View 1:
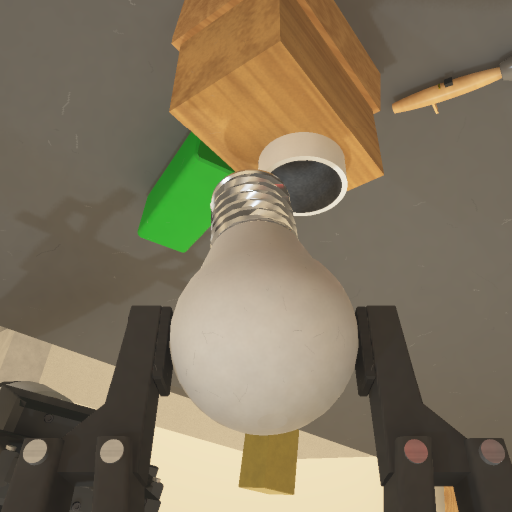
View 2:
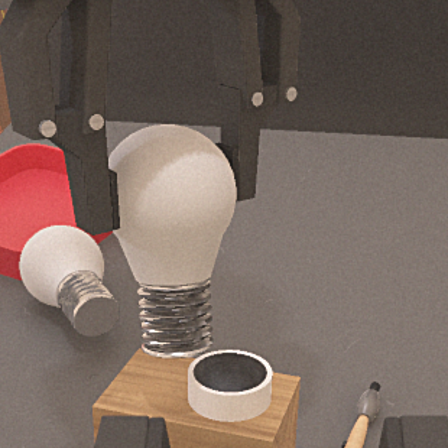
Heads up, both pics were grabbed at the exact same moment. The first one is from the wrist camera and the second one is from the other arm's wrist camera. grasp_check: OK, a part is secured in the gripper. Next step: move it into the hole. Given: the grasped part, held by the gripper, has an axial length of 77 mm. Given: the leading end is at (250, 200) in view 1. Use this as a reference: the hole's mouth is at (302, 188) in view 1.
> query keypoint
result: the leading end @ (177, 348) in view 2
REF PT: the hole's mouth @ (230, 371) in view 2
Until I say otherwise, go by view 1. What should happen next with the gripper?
Tilt the part's rear end 5 degrees left and 12 degrees to the far side, pivoting on its leading end. Shift the part 17.5 mm right and 8.4 mm to the far side. Then slide it straight in.
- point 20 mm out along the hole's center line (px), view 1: (304, 234)
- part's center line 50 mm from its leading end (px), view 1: (262, 322)
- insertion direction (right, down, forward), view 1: [0.01, -0.81, 0.58]
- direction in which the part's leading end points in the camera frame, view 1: [-0.08, -0.67, 0.74]
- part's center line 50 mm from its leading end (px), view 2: (169, 207)
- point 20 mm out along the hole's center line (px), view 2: (231, 324)
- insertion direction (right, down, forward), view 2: [-0.05, 0.88, 0.48]
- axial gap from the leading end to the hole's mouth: 12.4 mm
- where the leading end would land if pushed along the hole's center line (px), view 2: (177, 377)
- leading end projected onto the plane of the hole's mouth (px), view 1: (251, 172)
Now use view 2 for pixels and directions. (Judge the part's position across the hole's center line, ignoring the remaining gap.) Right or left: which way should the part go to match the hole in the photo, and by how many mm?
Right, 19.0 mm
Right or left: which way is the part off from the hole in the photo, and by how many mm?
Left, 19.0 mm
